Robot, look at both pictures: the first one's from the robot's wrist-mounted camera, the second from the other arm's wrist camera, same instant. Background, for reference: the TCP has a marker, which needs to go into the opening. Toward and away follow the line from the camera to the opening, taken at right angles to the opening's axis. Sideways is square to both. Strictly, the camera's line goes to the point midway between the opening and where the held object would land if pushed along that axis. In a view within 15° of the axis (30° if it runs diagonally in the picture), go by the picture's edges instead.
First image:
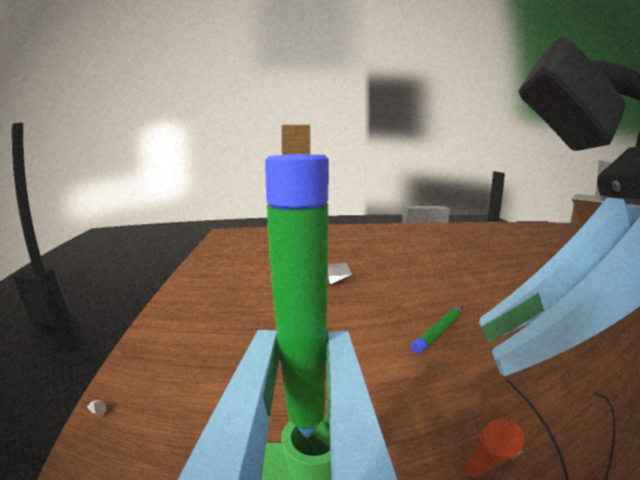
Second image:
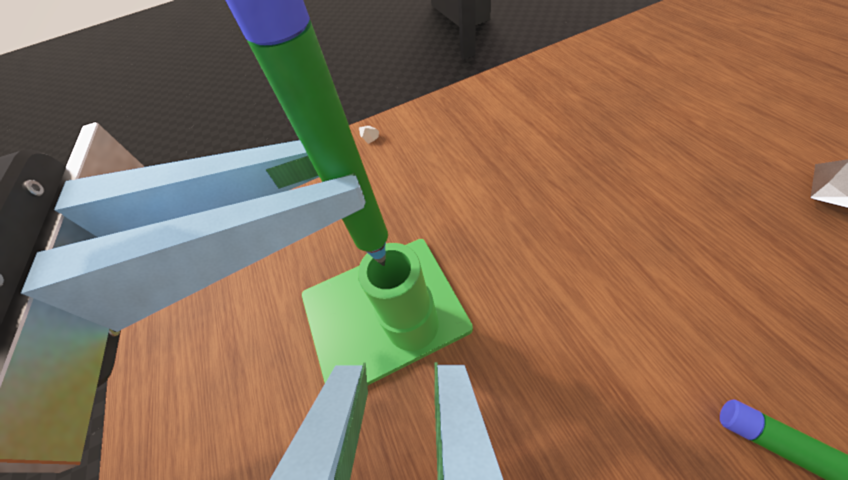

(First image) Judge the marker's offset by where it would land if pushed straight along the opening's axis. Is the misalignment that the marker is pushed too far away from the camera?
No
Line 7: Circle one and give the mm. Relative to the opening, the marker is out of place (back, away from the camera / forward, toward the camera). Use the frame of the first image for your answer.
Forward, toward the camera, 1.5 mm
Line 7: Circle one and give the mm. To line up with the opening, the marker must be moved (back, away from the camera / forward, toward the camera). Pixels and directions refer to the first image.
Back, away from the camera, 1.5 mm
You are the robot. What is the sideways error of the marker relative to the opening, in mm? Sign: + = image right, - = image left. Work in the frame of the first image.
-2.7 mm
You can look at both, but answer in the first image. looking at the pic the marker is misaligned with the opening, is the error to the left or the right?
to the left
